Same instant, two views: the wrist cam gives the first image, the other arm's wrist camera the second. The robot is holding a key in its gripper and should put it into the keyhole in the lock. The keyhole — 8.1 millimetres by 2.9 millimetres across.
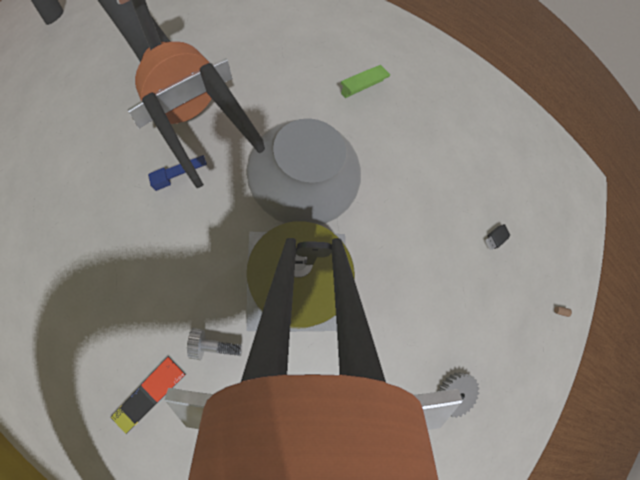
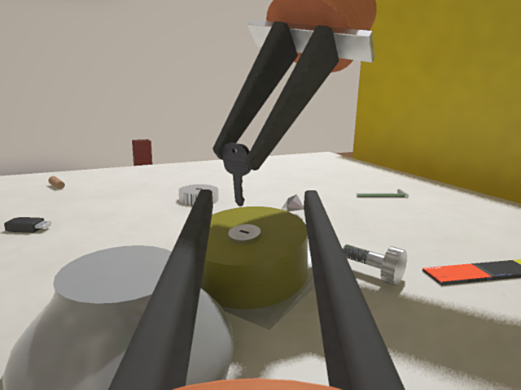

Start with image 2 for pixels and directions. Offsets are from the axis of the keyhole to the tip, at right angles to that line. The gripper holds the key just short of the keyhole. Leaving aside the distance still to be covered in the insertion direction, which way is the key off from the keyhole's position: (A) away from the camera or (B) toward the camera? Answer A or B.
A
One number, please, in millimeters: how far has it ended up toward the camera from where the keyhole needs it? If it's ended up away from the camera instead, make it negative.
-7.8 mm
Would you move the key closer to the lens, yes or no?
Yes
